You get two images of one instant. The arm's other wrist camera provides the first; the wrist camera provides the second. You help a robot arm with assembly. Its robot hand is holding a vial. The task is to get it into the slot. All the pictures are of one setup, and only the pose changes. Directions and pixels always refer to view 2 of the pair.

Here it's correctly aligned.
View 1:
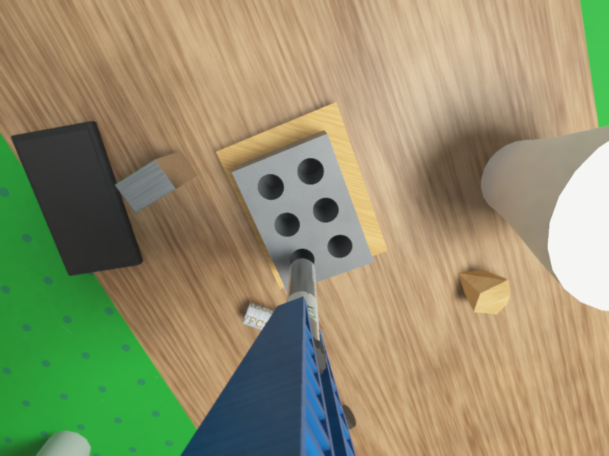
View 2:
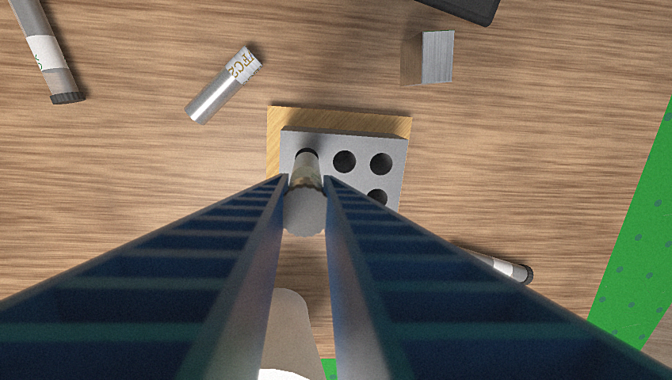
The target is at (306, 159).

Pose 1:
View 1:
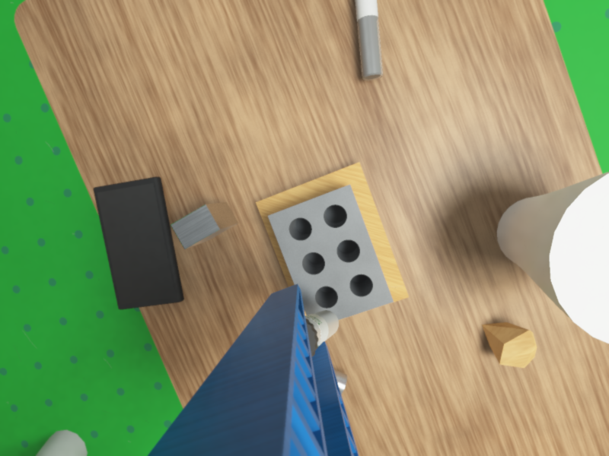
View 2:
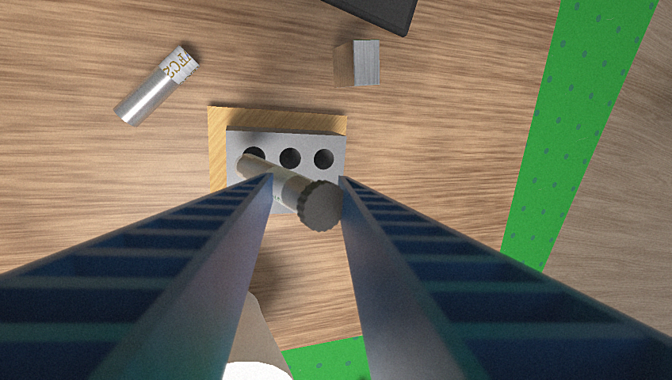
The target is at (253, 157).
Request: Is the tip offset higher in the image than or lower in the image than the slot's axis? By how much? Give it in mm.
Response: 2 mm higher
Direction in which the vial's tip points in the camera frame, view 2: [-0.58, -0.25, 0.78]

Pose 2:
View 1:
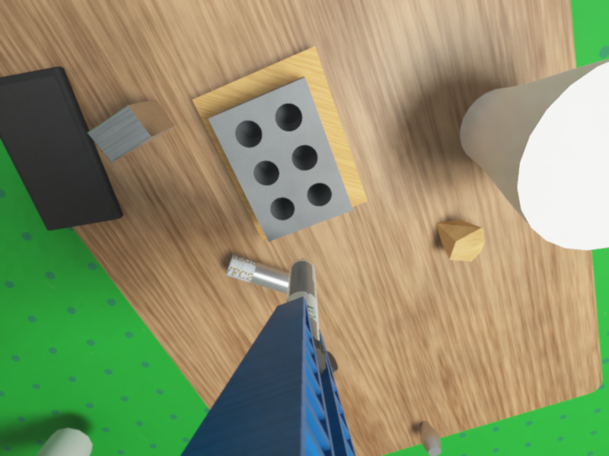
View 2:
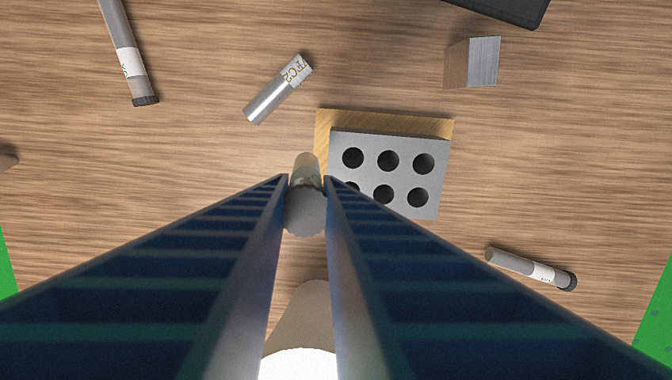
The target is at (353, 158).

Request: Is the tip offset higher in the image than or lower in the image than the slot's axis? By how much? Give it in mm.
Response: 2 mm higher

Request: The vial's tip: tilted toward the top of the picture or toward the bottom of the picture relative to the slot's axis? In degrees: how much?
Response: 0°
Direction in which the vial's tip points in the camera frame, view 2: [-0.07, -0.29, 0.95]
